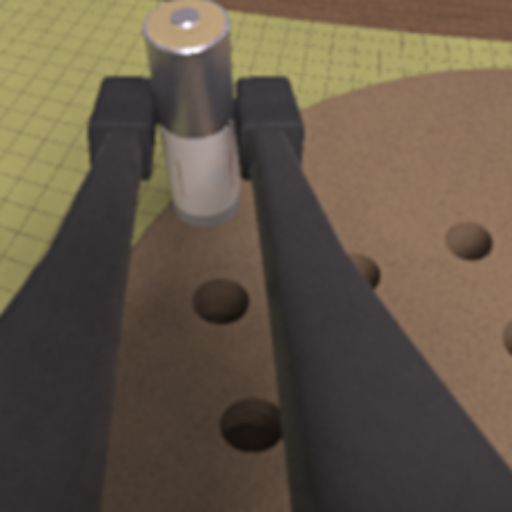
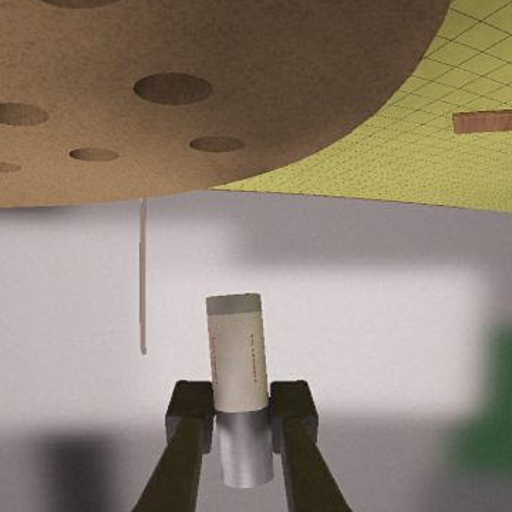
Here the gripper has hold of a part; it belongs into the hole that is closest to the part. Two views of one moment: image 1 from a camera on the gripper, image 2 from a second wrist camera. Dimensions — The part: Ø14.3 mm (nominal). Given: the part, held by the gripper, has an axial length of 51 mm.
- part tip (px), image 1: (206, 201)
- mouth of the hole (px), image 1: (221, 301)
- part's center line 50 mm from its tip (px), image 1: (185, 22)
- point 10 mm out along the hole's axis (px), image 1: (222, 281)
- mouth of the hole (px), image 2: (217, 144)
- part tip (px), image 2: (232, 294)
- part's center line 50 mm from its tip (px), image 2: (247, 478)
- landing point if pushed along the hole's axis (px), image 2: (233, 148)
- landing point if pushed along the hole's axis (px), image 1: (204, 292)
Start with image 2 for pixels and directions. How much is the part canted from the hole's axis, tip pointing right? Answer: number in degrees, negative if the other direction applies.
-4
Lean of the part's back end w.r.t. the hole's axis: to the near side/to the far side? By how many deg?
near side, 4°
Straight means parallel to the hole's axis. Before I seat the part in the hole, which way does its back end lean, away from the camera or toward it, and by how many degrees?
Toward the camera, by 4 degrees.
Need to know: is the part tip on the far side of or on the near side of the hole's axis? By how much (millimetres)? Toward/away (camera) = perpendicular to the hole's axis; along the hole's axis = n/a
far side, 2.8 mm
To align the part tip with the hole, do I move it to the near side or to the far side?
near side
